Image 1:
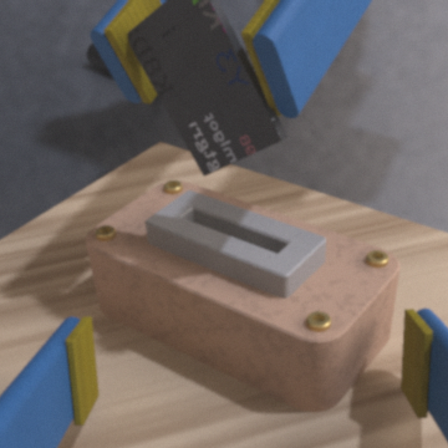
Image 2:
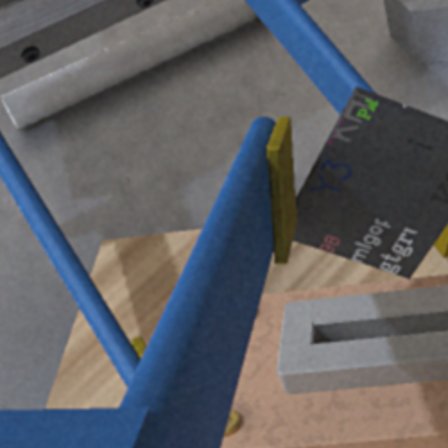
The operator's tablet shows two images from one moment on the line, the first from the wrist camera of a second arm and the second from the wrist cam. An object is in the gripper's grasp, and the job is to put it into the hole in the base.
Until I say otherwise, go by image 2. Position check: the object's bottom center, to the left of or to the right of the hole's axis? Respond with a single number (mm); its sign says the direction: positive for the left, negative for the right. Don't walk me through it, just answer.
3.6
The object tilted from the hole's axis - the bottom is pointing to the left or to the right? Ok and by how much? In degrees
33.3° left
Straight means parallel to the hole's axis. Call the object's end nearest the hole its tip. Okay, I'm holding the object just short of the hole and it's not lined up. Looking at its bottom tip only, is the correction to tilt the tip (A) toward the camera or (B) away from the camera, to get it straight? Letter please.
A
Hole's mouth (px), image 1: (233, 228)
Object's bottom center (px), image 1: (243, 157)
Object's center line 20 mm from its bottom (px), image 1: (193, 65)
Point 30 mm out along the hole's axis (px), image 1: (226, 98)
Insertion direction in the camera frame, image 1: [0.04, 0.74, 0.67]
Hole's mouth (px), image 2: (385, 325)
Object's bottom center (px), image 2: (345, 254)
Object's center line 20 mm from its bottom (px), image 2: (395, 172)
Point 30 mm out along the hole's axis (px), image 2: (354, 203)
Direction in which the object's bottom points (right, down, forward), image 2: [-0.41, 0.71, 0.57]
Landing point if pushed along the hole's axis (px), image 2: (364, 326)
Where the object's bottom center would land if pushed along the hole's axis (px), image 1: (246, 234)
